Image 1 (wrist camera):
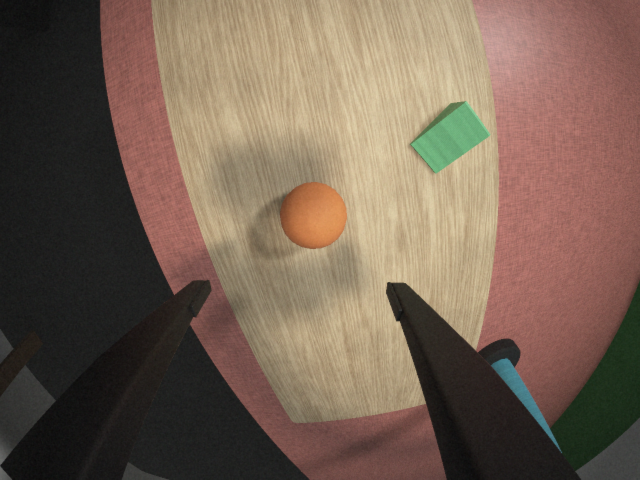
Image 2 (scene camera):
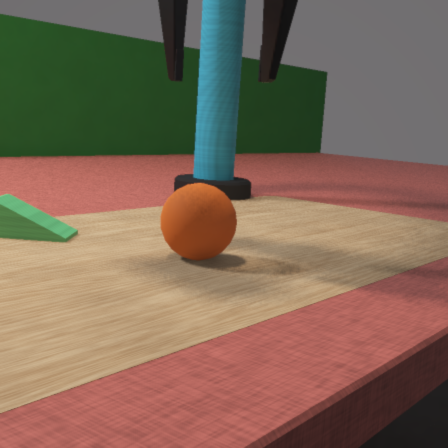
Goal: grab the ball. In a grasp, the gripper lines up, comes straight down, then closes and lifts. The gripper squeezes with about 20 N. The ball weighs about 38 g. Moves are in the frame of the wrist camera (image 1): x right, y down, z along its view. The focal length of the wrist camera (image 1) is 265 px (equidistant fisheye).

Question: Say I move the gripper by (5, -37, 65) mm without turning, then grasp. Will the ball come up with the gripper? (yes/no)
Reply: no

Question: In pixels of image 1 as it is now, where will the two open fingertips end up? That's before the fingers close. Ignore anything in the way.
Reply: (254, 217) and (371, 217)

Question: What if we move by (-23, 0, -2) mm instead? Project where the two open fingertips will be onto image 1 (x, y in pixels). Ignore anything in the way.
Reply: (168, 283) and (336, 289)

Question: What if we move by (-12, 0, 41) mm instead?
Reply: (219, 273) and (350, 275)

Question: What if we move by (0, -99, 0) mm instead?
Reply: (221, 88) and (379, 85)

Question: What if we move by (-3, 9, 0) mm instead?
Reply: (206, 303) and (379, 307)

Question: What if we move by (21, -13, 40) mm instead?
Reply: (269, 253) and (403, 253)

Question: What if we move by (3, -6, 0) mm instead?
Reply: (216, 272) and (393, 273)

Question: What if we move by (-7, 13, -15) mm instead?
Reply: (184, 318) and (377, 324)

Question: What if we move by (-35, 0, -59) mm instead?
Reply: (61, 302) and (296, 334)
